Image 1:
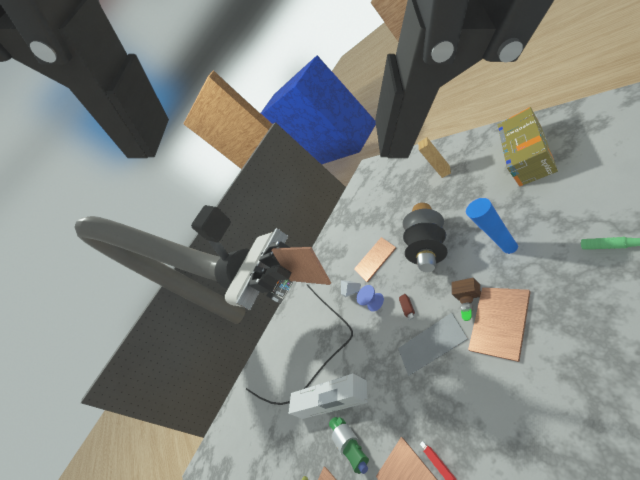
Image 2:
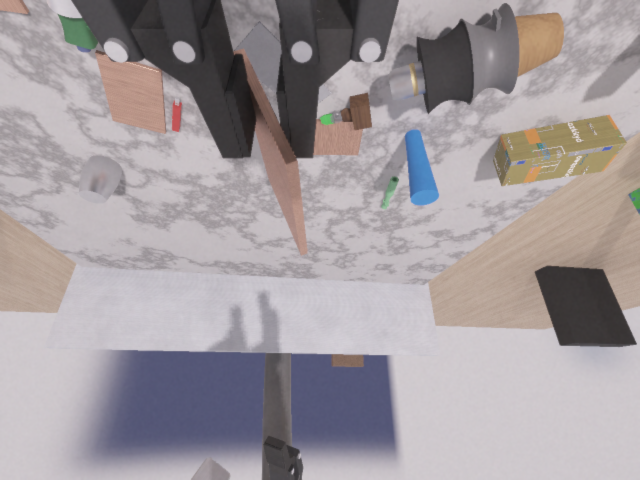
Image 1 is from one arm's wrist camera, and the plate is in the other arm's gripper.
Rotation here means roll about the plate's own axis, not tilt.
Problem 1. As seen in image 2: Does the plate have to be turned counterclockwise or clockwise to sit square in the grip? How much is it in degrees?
Clockwise, 23°
